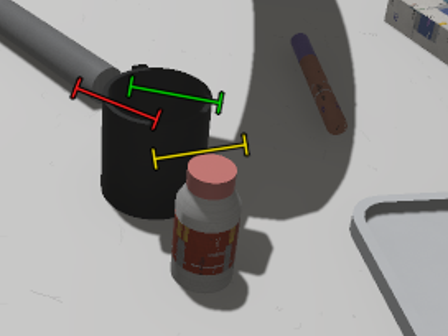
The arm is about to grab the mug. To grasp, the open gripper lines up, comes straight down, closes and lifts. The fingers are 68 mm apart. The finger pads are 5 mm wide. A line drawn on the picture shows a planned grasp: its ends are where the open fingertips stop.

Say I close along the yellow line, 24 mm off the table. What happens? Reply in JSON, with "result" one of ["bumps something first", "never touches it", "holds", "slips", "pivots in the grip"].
{"result": "holds"}
